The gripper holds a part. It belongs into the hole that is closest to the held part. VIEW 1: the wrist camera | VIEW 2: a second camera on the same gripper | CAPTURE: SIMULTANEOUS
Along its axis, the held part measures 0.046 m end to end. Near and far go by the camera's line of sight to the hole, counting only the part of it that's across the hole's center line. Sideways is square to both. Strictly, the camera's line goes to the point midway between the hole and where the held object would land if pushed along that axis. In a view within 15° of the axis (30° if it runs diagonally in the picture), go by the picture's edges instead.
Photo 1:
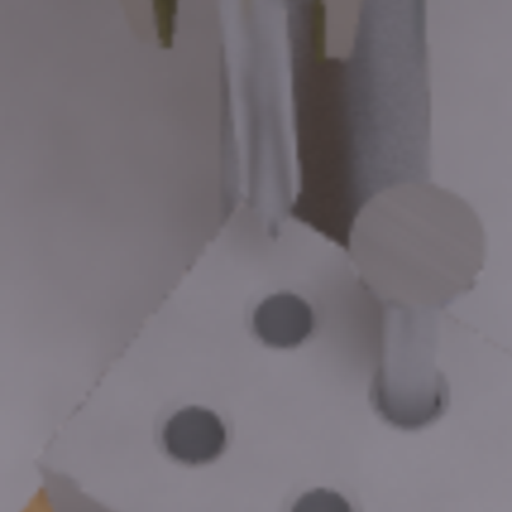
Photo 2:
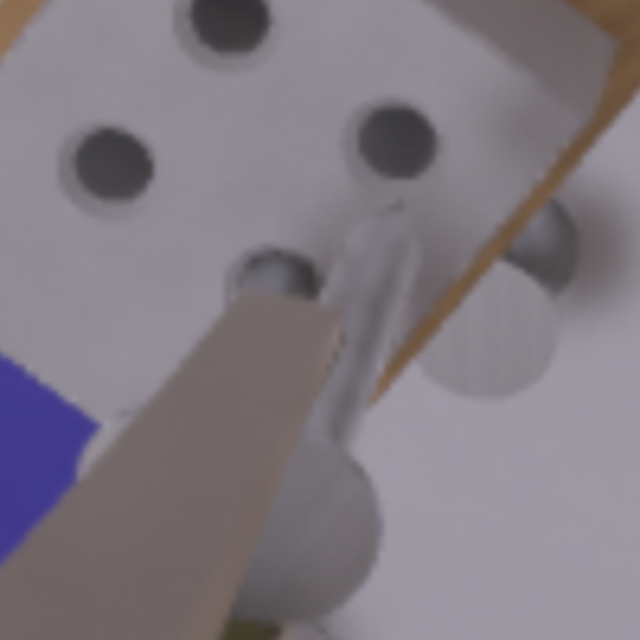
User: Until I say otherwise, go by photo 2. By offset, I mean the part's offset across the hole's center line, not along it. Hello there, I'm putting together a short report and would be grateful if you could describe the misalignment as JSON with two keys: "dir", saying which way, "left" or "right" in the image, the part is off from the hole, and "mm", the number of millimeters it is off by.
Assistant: {"dir": "right", "mm": 2}

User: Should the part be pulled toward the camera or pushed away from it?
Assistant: pushed

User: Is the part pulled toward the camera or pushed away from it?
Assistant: pulled

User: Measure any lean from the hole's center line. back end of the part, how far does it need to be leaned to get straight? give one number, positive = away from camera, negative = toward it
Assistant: +2.0°

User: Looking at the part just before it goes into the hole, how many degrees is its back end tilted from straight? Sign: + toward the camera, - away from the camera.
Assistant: +2.0°

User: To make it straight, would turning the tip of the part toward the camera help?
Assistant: Yes

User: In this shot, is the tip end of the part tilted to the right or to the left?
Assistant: It's tilted to the left.

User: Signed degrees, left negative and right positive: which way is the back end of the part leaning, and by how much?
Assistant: +1.8°
